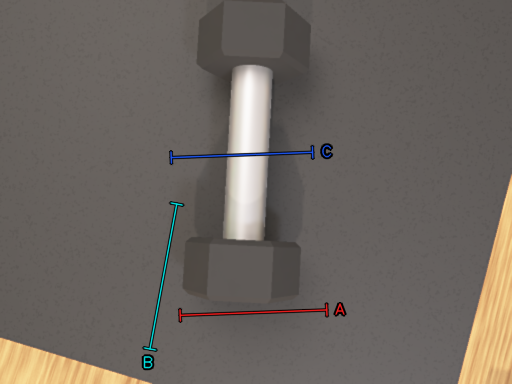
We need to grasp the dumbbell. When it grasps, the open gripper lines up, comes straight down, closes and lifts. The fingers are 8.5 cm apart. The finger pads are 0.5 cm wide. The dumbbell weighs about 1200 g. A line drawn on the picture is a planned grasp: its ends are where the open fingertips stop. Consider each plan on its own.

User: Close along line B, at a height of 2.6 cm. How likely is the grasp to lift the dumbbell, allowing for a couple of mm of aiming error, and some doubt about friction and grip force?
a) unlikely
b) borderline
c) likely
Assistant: a

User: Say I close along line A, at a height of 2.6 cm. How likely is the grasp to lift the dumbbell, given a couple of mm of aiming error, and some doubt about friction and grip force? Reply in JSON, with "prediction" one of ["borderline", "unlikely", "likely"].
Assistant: {"prediction": "unlikely"}

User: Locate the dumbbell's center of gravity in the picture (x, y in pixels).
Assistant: (248, 154)
